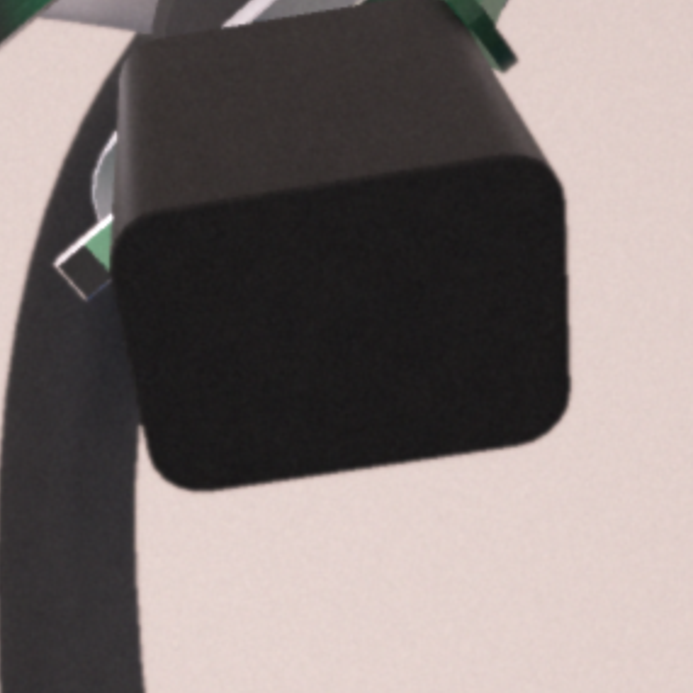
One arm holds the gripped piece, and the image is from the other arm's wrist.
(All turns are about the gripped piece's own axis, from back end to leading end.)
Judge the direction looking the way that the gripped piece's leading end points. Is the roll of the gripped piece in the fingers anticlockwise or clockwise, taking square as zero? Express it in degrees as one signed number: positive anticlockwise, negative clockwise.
31
